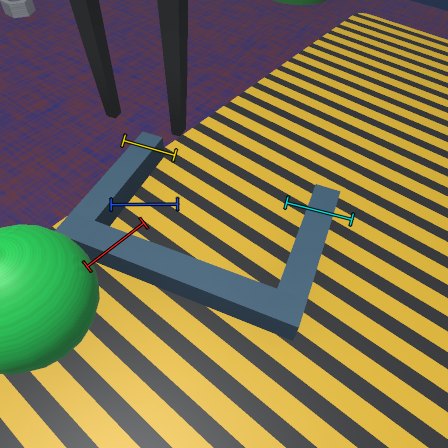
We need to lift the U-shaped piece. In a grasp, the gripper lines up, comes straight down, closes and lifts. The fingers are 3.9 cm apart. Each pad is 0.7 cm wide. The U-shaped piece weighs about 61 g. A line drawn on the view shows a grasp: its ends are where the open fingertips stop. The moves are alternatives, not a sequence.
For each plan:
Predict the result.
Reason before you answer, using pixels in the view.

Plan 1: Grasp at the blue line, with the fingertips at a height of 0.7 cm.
Open fingertips: [111, 204] and [177, 204]
Way in: a finger hits the U-shaped piece at [107, 199].
Answer: A finger hits the U-shaped piece on the way in.

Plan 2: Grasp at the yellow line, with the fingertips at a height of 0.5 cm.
Open fingertips: [123, 140] and [174, 155]
Way in: clear.
The fingers overlap it by 1.1 cm from their tips.
Width at the pads: 1.4 cm
Once gripped, the pads press on it head-on.
Weight: about 61 g
Center of mass: [195, 237], 8.3 cm horizontally from the middle of where it's gripped
The pads can hold that.
Answer: It's held firmly, and lifts cleanly.

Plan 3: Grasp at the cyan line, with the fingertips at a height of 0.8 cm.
Open fingertips: [286, 202] and [351, 219]
Way in: clear.
The fingers overlap it by 0.8 cm from their tips.
Width at the pads: 1.5 cm
Once gripped, the pads press on it head-on.
Weight: about 61 g
Center of mass: [195, 237], 7.6 cm horizontally from the middle of where it's gripped
The pads can hold that.
Answer: It's held firmly, and lifts cleanly.
